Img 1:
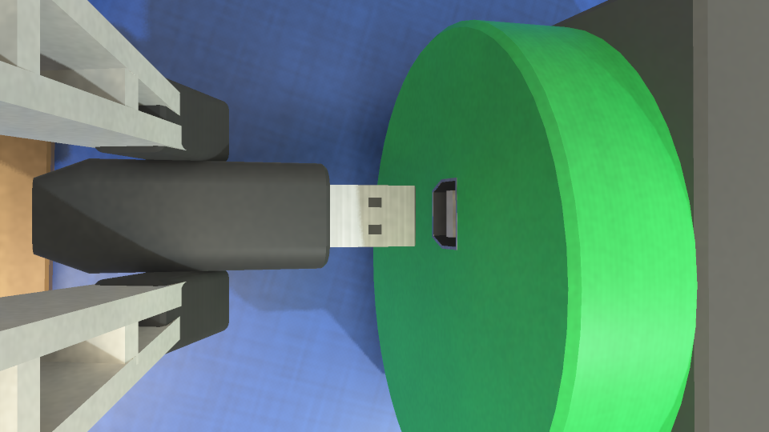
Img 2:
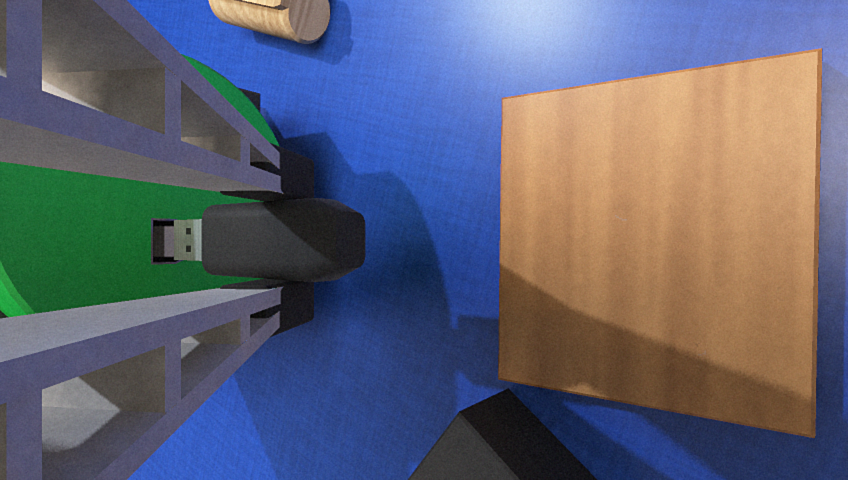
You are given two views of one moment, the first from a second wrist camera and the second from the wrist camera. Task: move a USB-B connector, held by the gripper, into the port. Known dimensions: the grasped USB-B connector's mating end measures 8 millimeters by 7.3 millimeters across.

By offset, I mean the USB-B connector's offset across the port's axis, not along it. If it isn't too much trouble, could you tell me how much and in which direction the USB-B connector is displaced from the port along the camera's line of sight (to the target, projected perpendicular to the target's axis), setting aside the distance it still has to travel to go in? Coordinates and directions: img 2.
1.2 mm away from the camera
